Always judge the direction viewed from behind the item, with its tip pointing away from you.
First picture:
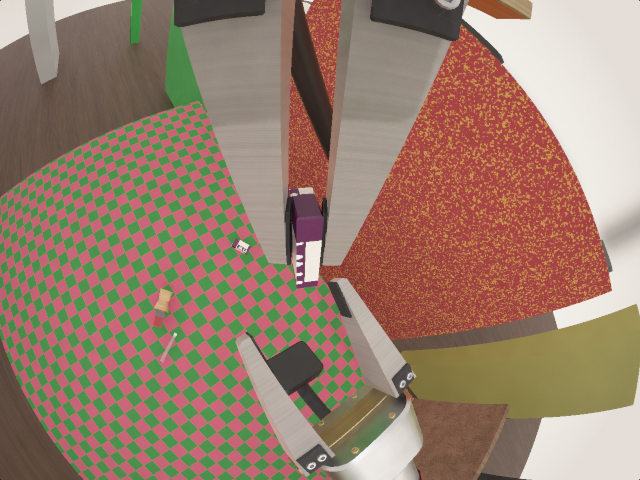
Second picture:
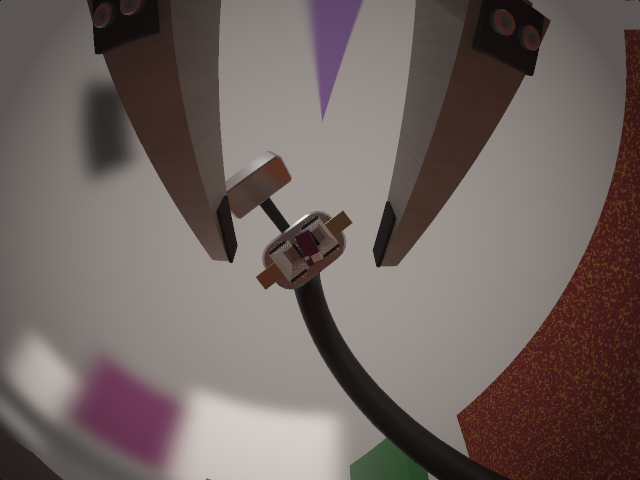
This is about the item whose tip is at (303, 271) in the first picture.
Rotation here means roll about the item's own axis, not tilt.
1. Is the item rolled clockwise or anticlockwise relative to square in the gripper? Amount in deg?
Anticlockwise, 12°
